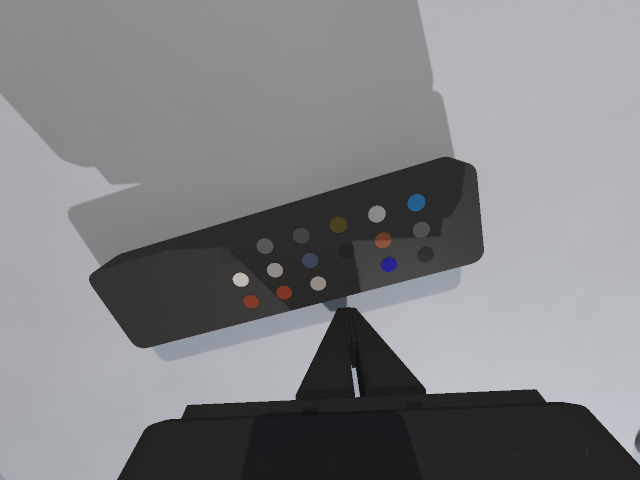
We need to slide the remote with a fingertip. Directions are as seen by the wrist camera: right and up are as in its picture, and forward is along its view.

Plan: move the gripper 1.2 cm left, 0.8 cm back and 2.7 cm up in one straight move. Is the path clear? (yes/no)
no
